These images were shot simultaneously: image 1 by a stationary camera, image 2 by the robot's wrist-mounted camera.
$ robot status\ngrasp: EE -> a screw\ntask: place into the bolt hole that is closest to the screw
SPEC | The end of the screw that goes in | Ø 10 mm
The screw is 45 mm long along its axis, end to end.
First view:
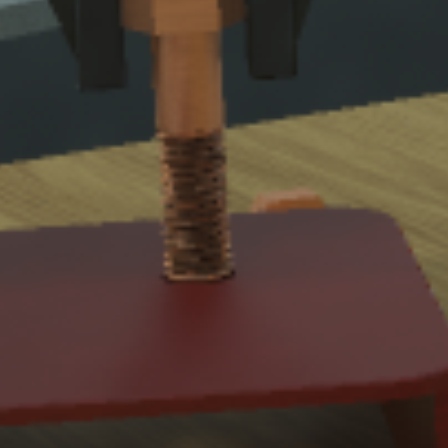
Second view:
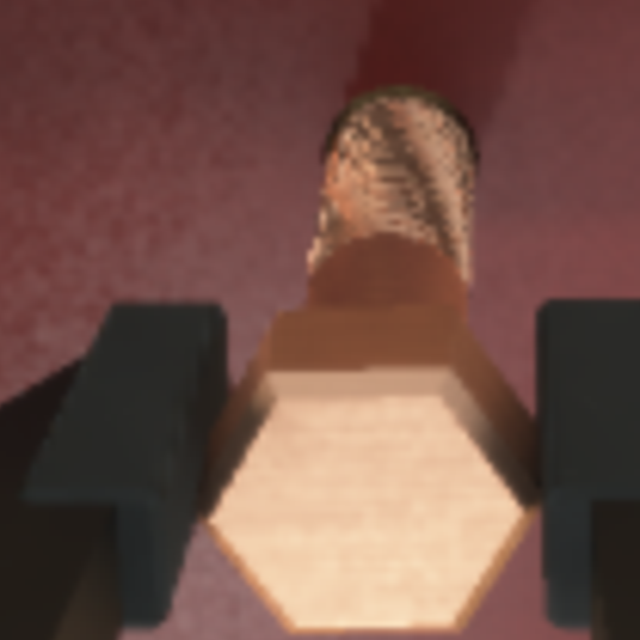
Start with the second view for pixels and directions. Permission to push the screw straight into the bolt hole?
Yes. It's lined up and straight, so slide it straight in.
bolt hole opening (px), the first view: (198, 275)
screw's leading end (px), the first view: (199, 274)
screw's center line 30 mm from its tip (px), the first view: (187, 71)
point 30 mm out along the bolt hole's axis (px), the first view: (186, 72)
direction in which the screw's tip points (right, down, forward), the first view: [0.08, 0.96, 0.25]
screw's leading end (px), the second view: (401, 159)
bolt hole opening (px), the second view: (401, 157)
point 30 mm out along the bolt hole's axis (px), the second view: (380, 367)
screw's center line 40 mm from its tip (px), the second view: (371, 463)
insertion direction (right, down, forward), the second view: [0.02, -0.40, 0.92]
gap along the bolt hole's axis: 0 mm
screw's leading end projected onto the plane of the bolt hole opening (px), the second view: (401, 159)
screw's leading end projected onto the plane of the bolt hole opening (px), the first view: (199, 275)
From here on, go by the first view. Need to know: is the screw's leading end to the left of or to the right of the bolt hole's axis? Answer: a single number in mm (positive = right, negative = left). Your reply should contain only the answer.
0
